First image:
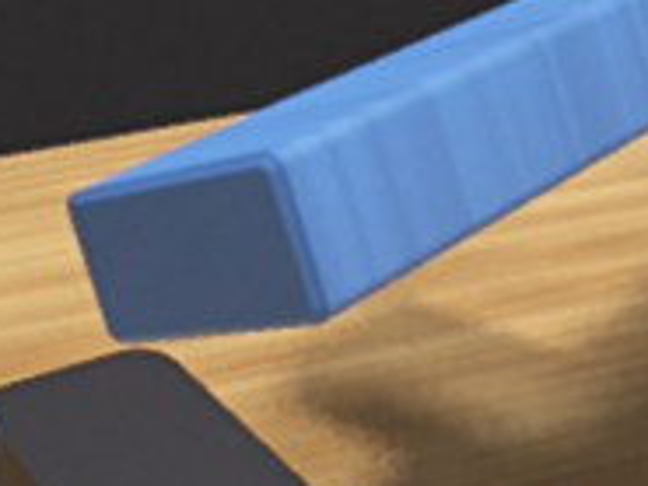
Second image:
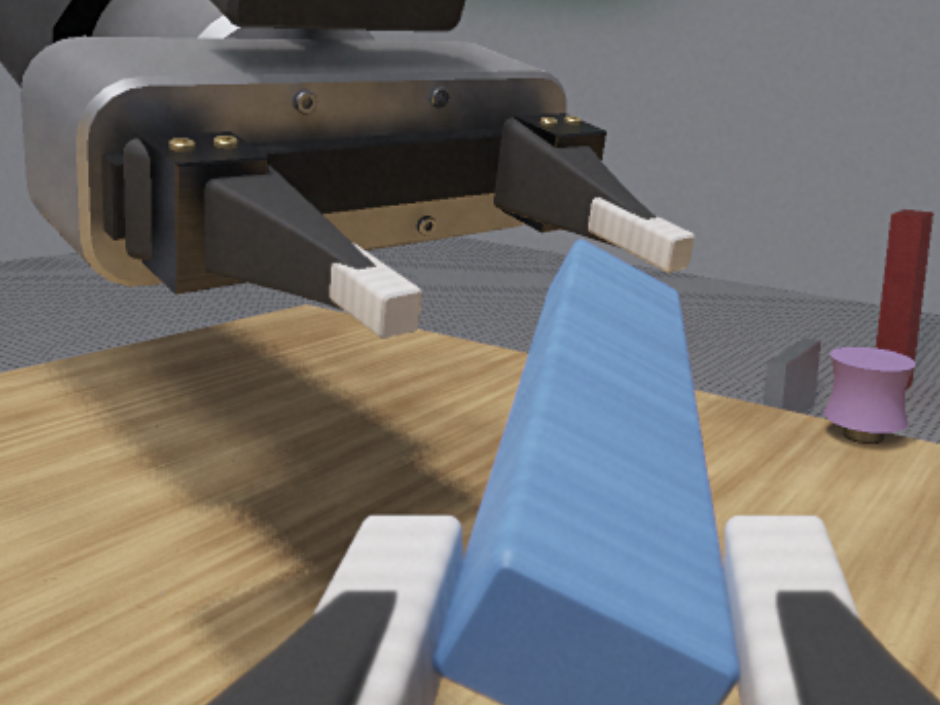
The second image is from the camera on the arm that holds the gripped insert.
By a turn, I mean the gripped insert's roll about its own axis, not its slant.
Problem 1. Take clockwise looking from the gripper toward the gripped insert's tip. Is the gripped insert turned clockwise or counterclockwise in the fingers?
clockwise
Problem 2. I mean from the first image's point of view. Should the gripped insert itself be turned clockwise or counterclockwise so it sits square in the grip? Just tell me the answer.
clockwise
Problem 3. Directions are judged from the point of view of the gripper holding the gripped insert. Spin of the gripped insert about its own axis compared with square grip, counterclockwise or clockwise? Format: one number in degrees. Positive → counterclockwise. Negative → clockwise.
-29
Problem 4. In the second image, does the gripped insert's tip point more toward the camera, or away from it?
away
